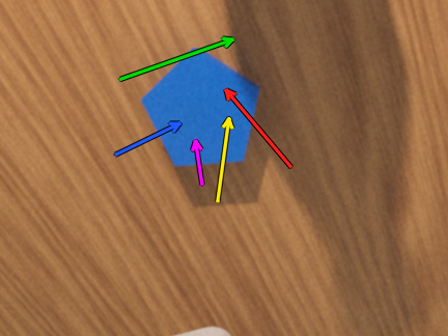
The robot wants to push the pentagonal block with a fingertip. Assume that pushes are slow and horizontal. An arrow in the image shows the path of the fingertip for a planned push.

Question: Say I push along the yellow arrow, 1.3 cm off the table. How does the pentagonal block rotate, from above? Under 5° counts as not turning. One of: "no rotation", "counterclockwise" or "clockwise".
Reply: counterclockwise
